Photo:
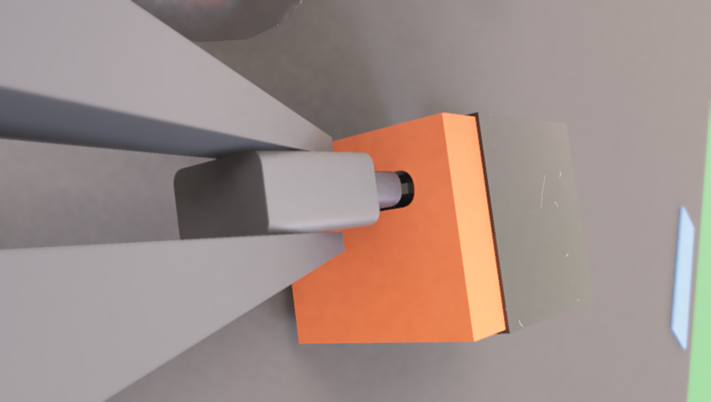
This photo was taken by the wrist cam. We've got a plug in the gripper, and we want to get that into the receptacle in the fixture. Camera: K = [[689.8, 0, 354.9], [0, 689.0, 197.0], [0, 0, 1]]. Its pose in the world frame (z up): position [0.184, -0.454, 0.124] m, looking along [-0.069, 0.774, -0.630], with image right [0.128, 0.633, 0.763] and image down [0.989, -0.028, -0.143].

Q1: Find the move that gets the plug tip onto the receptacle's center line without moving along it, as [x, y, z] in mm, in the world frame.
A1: [0.0, 0.0, -1.5]

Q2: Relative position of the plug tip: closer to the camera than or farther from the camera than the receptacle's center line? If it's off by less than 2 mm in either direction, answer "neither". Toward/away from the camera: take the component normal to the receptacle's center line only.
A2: neither

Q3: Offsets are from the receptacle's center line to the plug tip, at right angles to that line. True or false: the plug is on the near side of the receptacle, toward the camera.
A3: True

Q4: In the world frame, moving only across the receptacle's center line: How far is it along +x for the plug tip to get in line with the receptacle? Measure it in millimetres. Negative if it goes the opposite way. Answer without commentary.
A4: 0

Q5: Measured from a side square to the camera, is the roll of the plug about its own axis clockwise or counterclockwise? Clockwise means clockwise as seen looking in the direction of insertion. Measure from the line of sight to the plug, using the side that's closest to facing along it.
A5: Counterclockwise

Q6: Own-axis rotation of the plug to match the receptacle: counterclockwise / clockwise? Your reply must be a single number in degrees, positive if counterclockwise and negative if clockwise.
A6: 0.5

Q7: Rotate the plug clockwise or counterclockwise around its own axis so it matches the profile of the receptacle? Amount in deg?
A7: Counterclockwise, 0.5°

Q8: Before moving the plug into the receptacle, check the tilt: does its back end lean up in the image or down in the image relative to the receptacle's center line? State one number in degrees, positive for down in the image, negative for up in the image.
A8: 0.7

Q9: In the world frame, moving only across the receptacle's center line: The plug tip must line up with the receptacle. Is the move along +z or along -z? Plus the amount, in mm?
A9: -z, 1 mm

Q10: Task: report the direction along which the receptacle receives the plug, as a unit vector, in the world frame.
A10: [0.00, 1.00, 0.00]

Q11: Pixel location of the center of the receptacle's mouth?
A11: (375, 193)

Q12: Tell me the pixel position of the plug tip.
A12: (363, 193)

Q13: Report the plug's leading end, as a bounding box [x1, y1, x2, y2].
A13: [328, 171, 402, 214]

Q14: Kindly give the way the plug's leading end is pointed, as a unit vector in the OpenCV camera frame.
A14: [0.63, -0.04, 0.77]

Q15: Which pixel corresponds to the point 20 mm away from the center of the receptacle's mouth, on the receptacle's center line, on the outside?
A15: (299, 196)

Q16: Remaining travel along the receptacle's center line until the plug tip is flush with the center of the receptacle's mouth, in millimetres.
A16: 5 mm

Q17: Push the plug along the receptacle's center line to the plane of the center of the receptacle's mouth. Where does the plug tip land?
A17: (382, 192)
